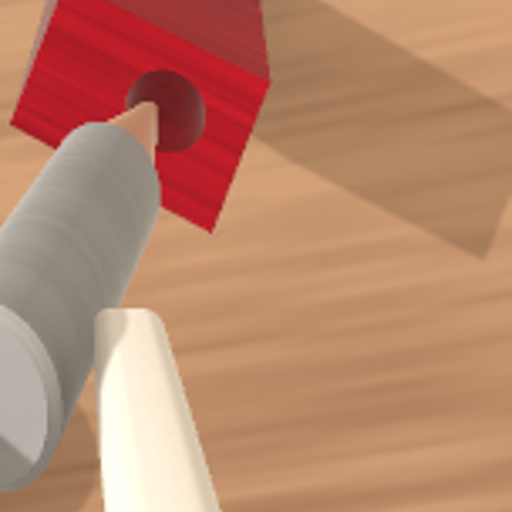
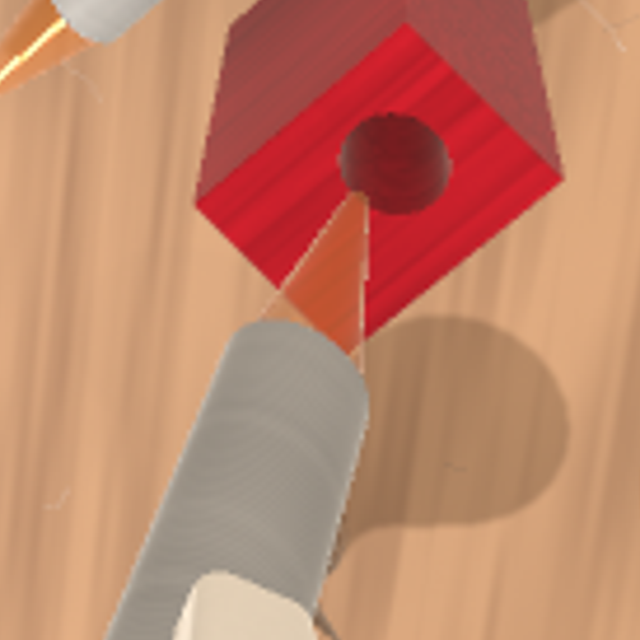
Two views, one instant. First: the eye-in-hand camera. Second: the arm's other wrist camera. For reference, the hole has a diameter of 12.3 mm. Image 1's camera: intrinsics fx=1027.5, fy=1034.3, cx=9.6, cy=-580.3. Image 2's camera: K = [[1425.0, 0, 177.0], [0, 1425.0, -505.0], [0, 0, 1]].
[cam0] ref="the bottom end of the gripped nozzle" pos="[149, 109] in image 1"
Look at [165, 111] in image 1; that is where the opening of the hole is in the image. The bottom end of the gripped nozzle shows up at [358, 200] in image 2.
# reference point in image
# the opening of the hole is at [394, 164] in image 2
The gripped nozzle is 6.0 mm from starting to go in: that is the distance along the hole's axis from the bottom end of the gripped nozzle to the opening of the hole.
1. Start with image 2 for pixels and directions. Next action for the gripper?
Swing the gripped nozzle's back end 13° to the right and 5° toward the viewer, pivoting on its tip. Move the gripped nozzle 4 mm to the right and 1 mm toward the viewer. Then push it straight in.
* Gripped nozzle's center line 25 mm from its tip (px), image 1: [107, 184]
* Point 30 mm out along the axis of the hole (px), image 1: [158, 250]
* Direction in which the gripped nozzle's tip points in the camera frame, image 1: [0.34, 0.23, 0.91]
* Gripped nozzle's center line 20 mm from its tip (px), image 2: [310, 341]
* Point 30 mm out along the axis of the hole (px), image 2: [398, 360]
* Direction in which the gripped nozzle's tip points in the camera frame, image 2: [0.35, -0.22, 0.91]
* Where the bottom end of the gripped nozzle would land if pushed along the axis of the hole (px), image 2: [359, 167]
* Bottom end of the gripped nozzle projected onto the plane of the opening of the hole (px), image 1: [151, 87]
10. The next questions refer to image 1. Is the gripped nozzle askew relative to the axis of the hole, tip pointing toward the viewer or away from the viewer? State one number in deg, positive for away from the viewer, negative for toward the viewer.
9
